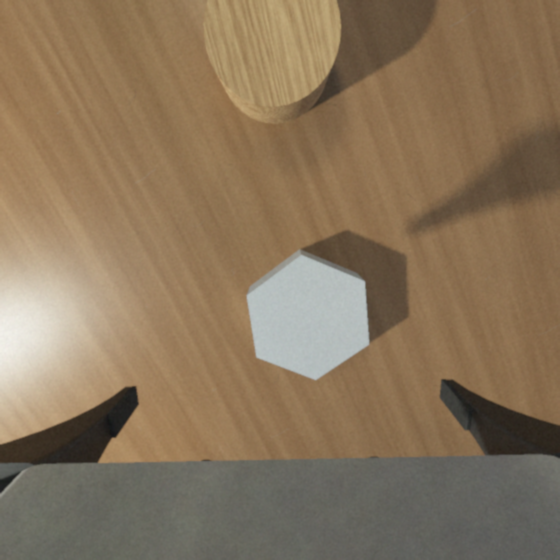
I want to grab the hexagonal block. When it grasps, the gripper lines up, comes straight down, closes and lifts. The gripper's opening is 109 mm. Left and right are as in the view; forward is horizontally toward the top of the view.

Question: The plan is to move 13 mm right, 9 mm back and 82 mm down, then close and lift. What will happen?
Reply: It's held firmly, and lifts cleanly.

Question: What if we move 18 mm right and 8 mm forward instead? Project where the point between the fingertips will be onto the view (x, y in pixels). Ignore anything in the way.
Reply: (338, 370)

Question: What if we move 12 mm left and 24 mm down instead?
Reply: (259, 359)
